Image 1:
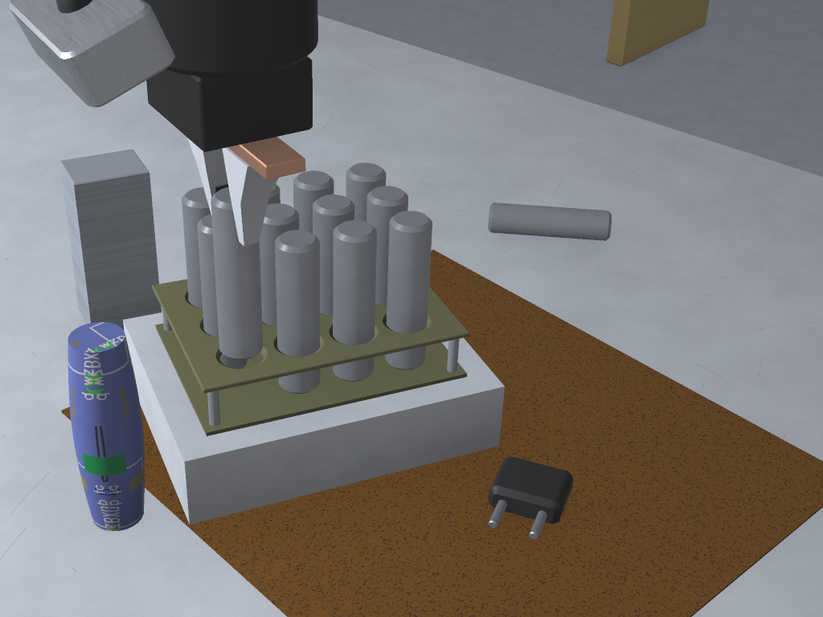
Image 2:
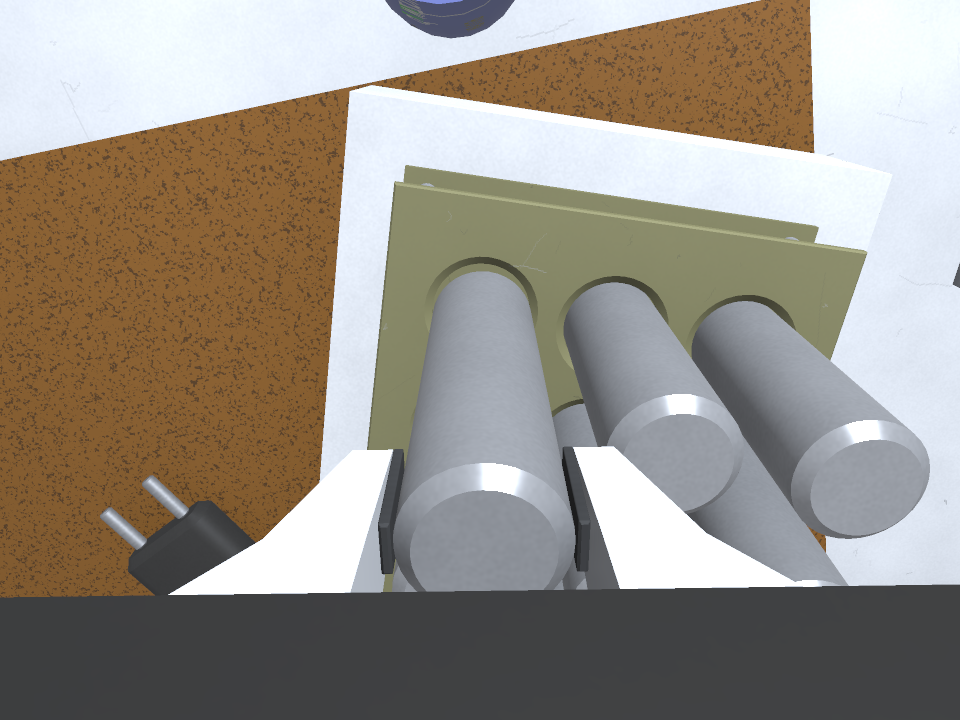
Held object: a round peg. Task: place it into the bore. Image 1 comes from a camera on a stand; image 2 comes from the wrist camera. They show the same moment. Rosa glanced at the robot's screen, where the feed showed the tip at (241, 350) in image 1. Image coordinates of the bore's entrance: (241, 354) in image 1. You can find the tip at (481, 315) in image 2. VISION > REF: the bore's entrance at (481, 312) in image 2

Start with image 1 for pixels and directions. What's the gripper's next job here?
It's lined up and straight, so push it straight in.
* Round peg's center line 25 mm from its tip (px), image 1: (239, 303)
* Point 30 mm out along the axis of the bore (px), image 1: (239, 298)
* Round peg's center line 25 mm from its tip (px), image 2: (482, 362)
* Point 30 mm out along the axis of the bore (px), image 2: (481, 368)
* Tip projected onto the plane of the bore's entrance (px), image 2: (481, 312)
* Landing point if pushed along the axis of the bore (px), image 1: (241, 354)
